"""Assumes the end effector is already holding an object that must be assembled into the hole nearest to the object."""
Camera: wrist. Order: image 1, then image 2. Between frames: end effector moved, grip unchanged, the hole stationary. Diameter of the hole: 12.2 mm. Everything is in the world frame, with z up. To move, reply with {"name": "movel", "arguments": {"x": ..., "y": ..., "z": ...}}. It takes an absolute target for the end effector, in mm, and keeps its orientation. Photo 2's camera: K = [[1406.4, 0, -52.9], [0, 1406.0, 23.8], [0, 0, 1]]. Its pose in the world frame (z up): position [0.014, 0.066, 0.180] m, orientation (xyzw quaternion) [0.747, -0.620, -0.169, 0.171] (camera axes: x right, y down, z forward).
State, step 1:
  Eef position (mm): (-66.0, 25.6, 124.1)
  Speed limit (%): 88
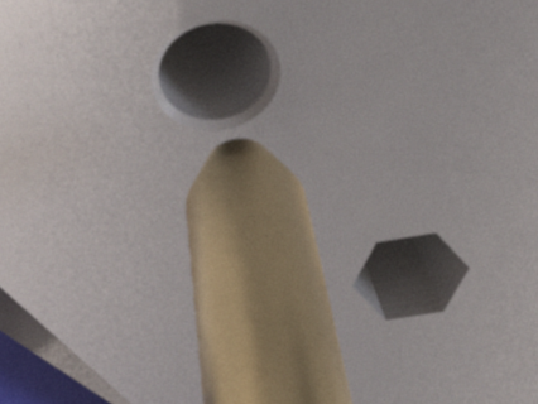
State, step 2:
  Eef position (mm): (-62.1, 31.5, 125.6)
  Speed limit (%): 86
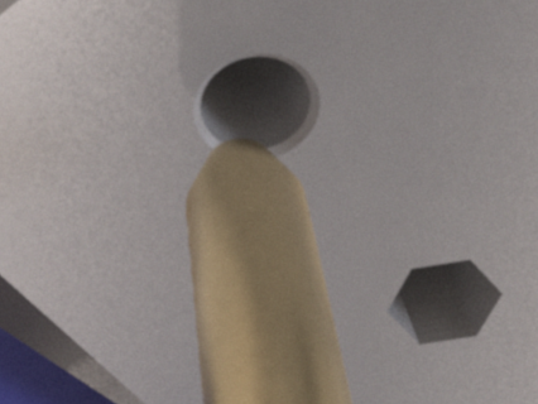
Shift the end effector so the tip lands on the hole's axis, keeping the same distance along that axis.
{"name": "movel", "arguments": {"x": -61.2, "y": 28.1, "z": 125.6}}

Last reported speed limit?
86%

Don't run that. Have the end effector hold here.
{"name": "movel", "arguments": {"x": -62.1, "y": 31.5, "z": 125.6}}

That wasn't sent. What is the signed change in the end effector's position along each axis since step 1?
(3.9, 5.9, 1.5)
